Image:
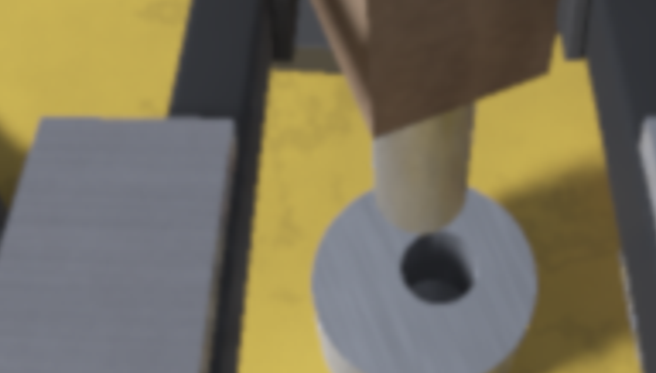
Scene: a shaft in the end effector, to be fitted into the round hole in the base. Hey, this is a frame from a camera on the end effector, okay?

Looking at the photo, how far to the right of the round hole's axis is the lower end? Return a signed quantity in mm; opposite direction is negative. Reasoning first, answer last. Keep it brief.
Lower end at (420, 195), round hole at (439, 267)
Gap along the axis ≈ 43.3 mm
Pushed straight in, it lands at (415, 269)
Its miss has a component of 23.6 px left
Scale that way ≈ 4.71 px/mm
Offset = 23.6 / 4.71 = 5.0 mm
=> -5.0
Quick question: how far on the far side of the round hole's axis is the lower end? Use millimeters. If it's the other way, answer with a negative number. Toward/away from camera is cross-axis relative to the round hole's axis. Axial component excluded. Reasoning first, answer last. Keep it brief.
Lower end at (420, 195), round hole at (439, 267)
Gap along the axis ≈ 43.3 mm
Pushed straight in, it lands at (415, 269)
Its miss has a component of 3.8 px to the near side
Scale that way ≈ 4.44 px/mm
Offset = 3.8 / 4.44 = 0.9 mm
=> -0.9
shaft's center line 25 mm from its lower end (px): (422, 134)
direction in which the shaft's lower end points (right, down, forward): [0.01, 0.57, 0.82]
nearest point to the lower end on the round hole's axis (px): (448, 193)
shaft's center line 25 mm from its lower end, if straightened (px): (424, 139)
